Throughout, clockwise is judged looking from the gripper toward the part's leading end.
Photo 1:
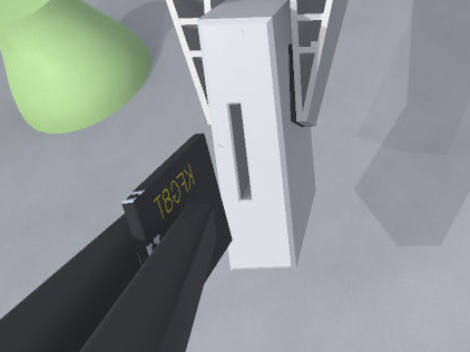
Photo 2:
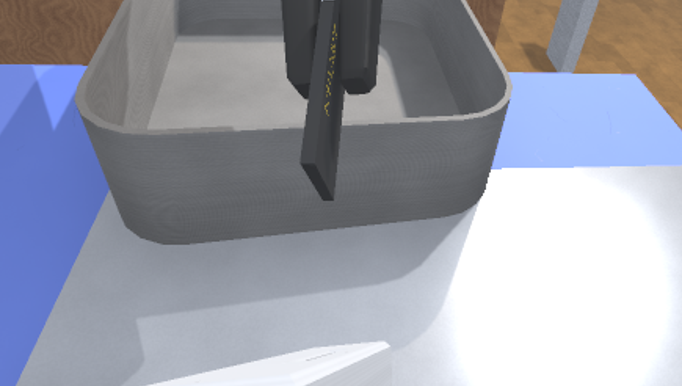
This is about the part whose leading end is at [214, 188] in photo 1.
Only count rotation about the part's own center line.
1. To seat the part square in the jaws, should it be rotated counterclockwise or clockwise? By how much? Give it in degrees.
clockwise, 10°
